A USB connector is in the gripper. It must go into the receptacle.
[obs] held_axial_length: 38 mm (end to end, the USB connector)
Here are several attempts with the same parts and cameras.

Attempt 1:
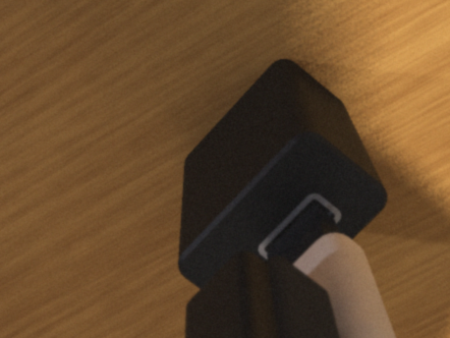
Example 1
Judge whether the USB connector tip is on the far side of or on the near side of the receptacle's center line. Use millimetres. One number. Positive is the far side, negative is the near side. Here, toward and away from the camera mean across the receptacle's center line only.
0.0

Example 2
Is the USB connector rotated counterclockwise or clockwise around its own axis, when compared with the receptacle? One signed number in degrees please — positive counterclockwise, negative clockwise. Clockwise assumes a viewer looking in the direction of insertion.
0

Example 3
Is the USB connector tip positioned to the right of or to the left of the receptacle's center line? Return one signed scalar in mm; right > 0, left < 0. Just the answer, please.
0.0

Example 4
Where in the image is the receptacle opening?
[299, 232]

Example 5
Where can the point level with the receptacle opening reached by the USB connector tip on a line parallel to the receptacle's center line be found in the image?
[299, 232]

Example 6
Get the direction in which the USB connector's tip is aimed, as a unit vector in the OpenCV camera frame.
[0.00, -0.28, 0.96]

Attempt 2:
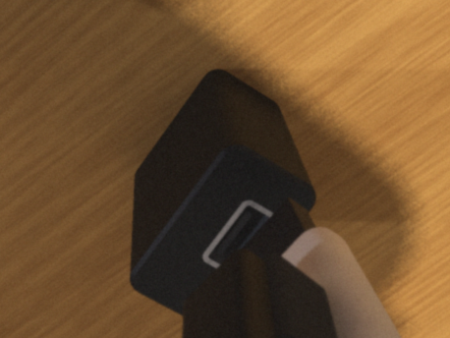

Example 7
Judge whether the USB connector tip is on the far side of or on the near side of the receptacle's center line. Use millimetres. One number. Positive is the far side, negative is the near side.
-5.6

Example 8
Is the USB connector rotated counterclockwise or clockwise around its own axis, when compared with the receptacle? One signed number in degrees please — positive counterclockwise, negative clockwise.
-6

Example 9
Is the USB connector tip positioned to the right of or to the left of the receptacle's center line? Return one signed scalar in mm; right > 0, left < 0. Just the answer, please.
6.0

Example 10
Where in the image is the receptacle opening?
[238, 237]

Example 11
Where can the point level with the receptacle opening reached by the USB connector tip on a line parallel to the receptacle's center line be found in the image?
[265, 202]

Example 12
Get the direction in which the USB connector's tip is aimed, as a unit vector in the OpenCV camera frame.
[-0.16, -0.32, 0.93]

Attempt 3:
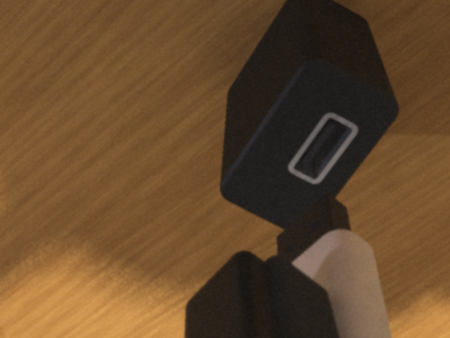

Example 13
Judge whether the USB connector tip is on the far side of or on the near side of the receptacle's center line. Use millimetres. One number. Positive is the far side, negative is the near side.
2.9

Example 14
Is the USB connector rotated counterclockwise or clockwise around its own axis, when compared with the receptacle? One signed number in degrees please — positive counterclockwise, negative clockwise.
-11

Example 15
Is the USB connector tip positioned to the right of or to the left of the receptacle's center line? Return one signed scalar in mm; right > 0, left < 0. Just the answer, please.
-3.5

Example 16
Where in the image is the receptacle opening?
[322, 149]

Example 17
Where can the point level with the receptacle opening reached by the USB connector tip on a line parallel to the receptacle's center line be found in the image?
[305, 164]

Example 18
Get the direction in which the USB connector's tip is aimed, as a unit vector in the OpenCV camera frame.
[0.07, -0.39, 0.92]

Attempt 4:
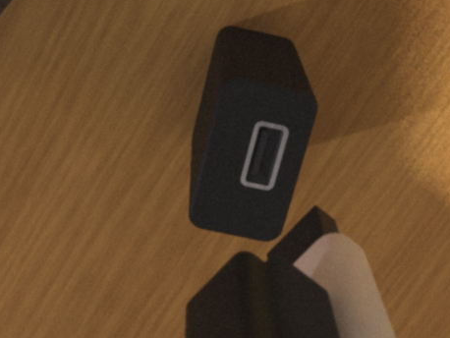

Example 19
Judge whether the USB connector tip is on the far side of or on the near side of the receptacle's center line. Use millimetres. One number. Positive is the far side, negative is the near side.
1.5

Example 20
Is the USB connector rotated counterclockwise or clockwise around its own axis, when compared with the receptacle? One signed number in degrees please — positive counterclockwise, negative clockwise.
-27

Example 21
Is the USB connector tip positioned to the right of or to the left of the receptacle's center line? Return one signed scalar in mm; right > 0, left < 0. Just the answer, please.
3.5

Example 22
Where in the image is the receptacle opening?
[264, 156]

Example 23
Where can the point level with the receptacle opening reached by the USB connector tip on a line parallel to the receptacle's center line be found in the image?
[282, 159]

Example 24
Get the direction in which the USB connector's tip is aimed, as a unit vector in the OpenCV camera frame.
[0.00, -0.28, 0.96]

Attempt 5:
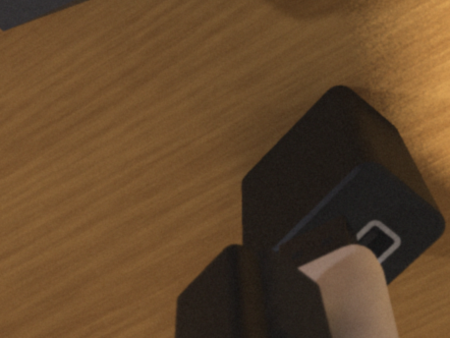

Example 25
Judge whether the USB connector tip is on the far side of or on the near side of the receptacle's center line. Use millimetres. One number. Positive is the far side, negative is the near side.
-8.6

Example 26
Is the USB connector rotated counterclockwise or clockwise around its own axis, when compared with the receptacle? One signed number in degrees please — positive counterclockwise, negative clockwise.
-18

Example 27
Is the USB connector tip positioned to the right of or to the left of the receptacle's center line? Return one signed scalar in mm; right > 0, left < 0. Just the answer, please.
-6.2

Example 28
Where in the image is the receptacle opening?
[360, 256]

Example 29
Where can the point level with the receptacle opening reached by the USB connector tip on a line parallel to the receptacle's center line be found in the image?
[313, 221]

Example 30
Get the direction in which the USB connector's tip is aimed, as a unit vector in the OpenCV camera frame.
[0.10, -0.28, 0.96]

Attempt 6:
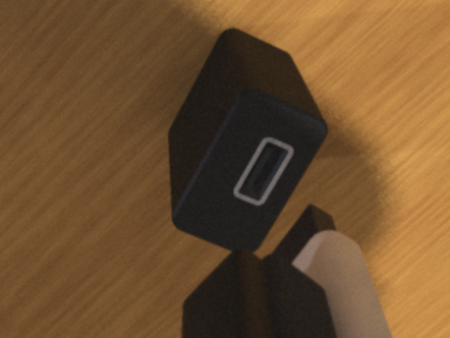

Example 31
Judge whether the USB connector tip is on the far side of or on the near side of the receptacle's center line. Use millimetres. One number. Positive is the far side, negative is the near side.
-1.5

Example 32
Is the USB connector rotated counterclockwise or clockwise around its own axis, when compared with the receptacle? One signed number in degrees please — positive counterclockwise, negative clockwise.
-6

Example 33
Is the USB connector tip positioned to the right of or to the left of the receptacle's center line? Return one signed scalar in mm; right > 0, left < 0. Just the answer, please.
2.8

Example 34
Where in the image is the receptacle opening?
[263, 171]

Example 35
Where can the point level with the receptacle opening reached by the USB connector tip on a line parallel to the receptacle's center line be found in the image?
[274, 160]

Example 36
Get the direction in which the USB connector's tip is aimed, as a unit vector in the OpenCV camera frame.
[0.00, -0.28, 0.96]

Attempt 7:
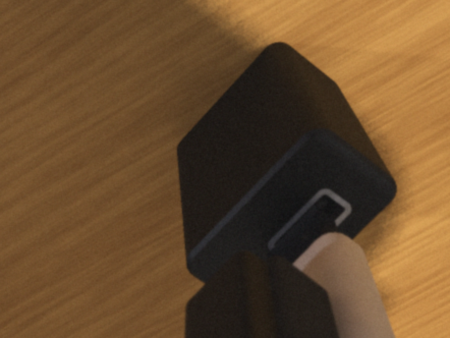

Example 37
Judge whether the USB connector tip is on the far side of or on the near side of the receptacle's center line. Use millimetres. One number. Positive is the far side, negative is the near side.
1.0

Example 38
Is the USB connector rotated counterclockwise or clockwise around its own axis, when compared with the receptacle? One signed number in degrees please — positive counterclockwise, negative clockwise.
1

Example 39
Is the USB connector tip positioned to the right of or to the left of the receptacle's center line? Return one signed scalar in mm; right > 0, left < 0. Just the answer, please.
-1.9

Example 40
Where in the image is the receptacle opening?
[309, 227]

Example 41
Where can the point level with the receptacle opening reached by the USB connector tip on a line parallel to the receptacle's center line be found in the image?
[299, 235]

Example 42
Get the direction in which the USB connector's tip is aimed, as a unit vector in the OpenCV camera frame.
[0.00, -0.28, 0.96]

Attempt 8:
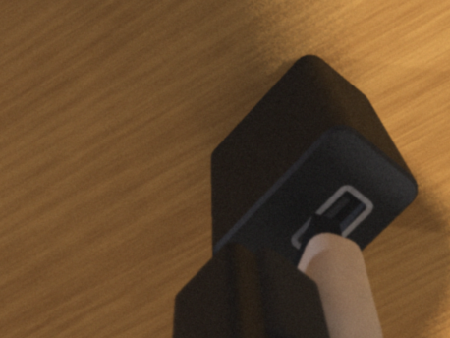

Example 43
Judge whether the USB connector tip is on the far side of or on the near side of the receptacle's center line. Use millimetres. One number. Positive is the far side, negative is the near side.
0.9

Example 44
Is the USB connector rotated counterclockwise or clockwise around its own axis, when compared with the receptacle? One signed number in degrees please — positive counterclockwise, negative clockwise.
22

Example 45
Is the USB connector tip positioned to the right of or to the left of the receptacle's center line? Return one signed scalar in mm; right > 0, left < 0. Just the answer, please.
-4.0

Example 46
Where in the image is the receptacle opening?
[331, 223]

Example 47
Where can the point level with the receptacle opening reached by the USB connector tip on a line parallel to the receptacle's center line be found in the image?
[310, 234]

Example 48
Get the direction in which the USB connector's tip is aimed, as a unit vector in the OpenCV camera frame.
[0.08, -0.21, 0.97]
